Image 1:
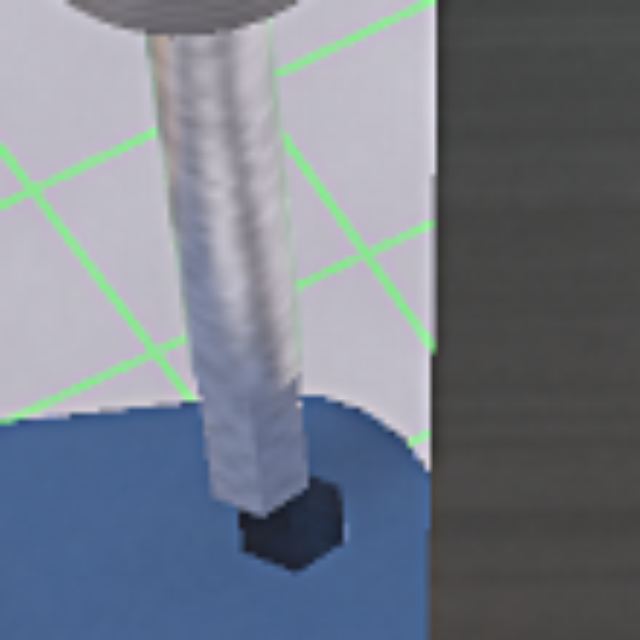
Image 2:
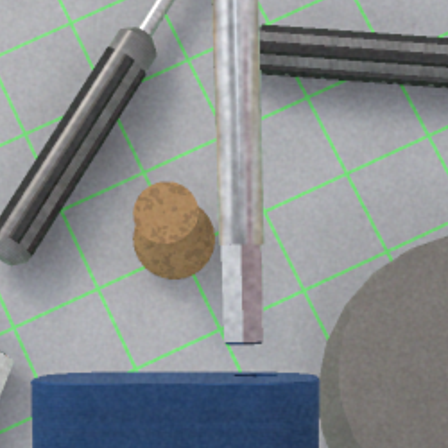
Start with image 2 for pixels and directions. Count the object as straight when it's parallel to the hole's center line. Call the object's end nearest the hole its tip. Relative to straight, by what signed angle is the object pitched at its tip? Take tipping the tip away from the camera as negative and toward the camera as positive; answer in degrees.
-2°
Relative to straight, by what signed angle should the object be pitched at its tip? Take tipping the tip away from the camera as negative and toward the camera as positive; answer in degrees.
+2°
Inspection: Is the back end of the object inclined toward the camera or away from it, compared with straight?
The back end is inclined 2° toward the camera.
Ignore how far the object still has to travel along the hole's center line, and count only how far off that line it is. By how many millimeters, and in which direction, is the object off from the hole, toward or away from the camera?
1 mm away from the camera
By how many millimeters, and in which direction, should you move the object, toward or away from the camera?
1 mm toward the camera
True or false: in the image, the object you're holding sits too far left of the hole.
True
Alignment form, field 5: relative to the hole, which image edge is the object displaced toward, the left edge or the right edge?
Left edge
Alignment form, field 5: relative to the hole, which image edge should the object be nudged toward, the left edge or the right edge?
Right edge
